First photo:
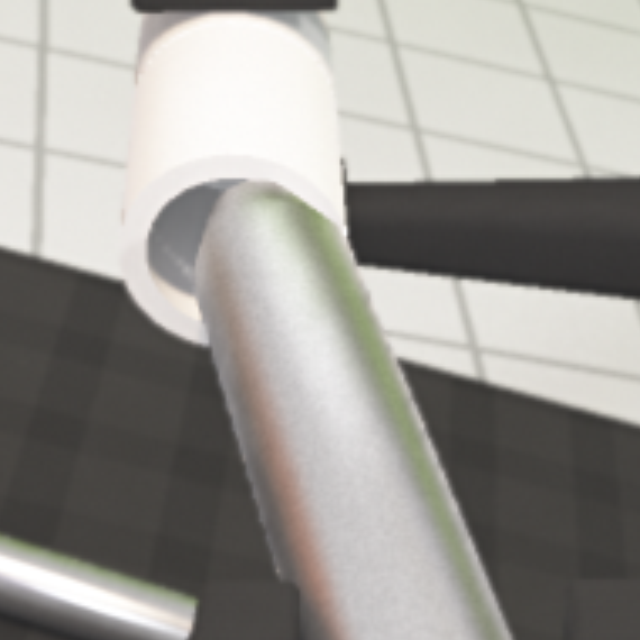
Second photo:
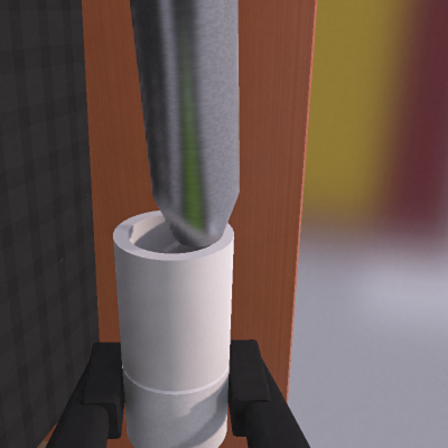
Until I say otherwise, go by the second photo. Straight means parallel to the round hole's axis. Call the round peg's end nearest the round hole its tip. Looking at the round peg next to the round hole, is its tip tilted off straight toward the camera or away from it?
Its tip is tilted off away from the camera.
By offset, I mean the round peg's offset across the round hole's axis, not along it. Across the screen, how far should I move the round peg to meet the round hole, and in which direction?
4.4 mm to the left
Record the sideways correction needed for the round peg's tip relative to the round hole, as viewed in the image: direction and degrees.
Left, 4°
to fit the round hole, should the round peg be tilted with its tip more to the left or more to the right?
left
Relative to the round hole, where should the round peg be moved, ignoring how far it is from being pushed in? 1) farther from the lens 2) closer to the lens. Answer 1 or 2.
1
